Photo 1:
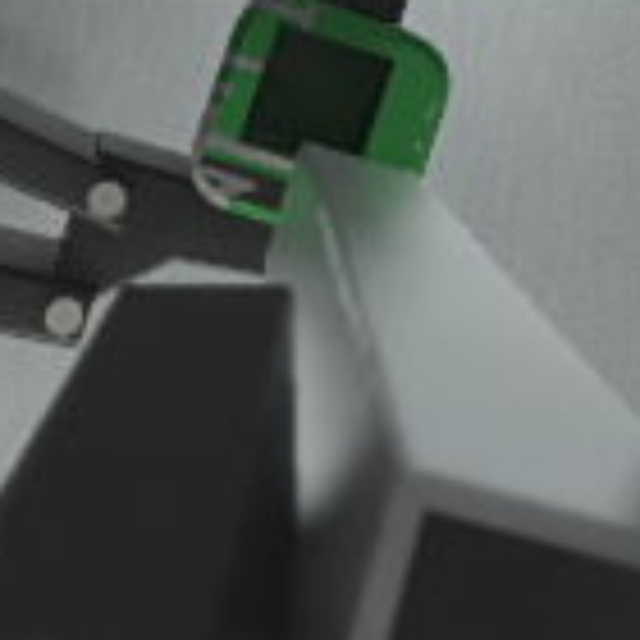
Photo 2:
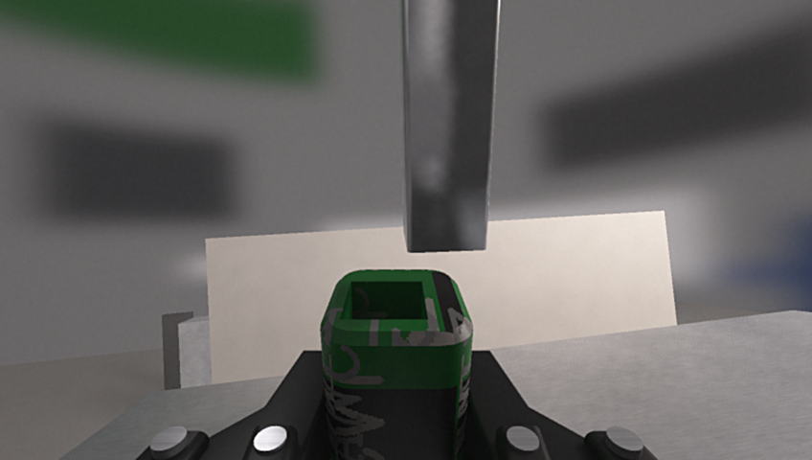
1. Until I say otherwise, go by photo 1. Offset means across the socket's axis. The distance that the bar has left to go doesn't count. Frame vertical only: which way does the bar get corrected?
Toward the top
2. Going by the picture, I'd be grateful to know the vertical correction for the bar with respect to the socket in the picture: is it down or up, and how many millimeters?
Up, 13.1 mm
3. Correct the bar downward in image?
No
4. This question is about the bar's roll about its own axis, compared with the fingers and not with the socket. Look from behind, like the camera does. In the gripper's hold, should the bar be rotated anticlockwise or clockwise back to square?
It should be rotated anticlockwise by 16.4 degrees.
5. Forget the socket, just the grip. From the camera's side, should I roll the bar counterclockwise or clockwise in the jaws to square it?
counterclockwise
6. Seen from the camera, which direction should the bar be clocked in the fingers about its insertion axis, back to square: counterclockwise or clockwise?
counterclockwise
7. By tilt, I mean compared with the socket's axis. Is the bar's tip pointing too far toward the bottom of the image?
Yes
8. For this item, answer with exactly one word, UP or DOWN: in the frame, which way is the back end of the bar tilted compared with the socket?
UP
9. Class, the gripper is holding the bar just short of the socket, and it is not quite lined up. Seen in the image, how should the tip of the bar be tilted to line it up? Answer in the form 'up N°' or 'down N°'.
up 1.6°
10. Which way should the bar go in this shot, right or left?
It should go left.
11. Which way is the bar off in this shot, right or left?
It's off to the right.
